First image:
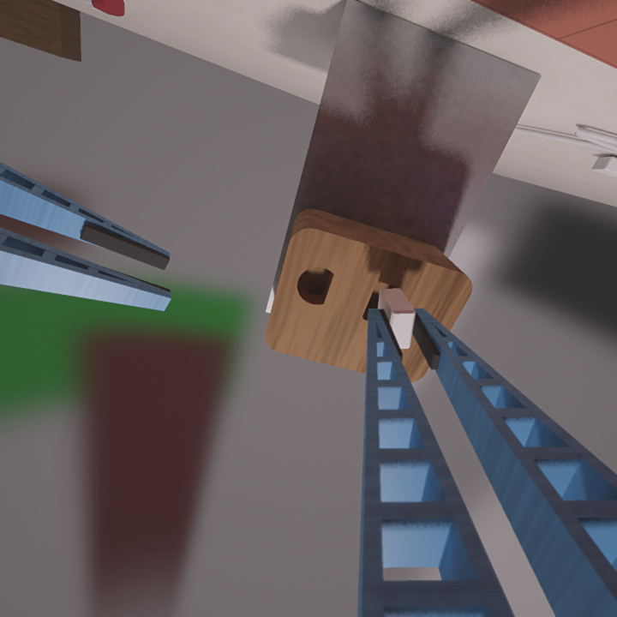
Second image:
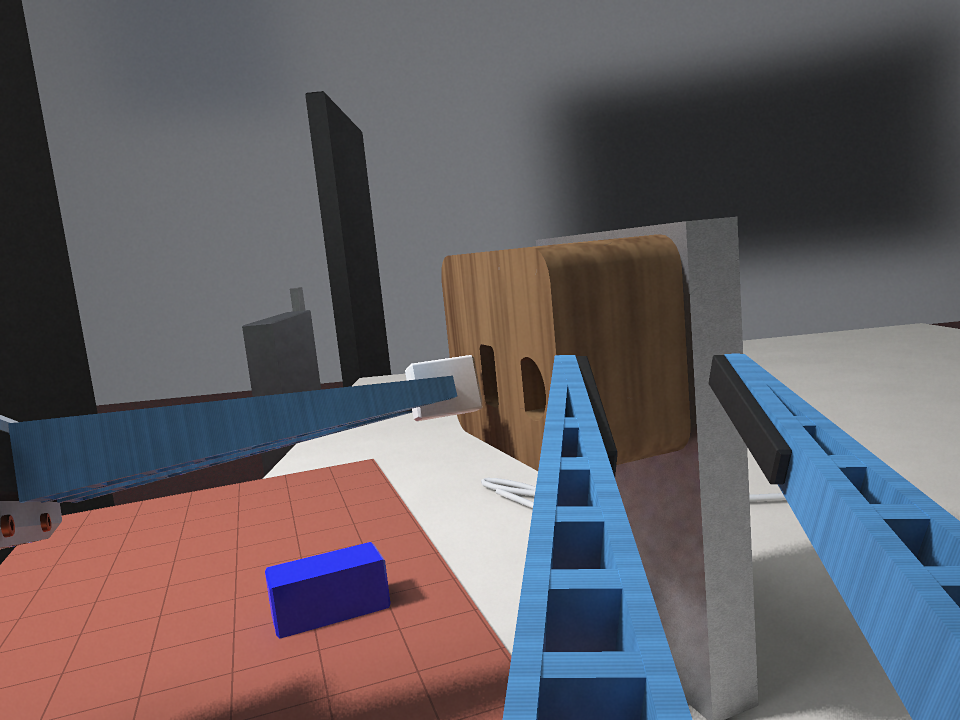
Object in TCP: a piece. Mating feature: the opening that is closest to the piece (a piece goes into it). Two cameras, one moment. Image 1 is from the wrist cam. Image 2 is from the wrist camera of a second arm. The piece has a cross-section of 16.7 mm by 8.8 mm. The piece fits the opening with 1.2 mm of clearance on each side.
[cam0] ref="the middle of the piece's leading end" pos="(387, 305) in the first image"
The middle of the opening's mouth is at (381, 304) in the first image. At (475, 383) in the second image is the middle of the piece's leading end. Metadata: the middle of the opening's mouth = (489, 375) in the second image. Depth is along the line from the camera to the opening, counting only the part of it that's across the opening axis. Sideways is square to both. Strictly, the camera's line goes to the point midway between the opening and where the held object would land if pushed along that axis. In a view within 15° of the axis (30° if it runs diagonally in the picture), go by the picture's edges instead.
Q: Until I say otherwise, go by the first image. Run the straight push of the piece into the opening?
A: Not yet. Swing the piece's tail end 2.6 degrees to the left and 2.3 degrees nearer to the camera, pivoting on its leading end. Roll it 17.1 degrees clockwise, as seen from its tail end. Shift the piece 2.4 mm to the left. Then slide it straight in.
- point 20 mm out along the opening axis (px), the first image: (390, 327)
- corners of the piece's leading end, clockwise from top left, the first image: (381, 289), (398, 289), (394, 320), (378, 321)
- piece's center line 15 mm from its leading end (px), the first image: (397, 324)
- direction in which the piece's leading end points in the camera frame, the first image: [-0.06, -0.48, 0.87]
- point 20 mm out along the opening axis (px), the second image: (427, 386)
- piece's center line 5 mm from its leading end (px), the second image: (459, 385)
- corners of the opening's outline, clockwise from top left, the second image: (479, 343), (493, 346), (499, 409), (485, 403)
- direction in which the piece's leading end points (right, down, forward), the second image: [0.94, -0.14, 0.30]
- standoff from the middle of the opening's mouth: 4.1 mm
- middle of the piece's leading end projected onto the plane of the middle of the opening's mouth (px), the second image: (487, 381)
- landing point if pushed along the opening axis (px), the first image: (386, 301)

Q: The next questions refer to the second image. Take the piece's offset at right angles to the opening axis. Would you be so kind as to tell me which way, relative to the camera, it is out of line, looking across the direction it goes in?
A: Away from the camera

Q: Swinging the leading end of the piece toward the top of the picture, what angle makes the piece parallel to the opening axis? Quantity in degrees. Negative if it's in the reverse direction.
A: 0.6
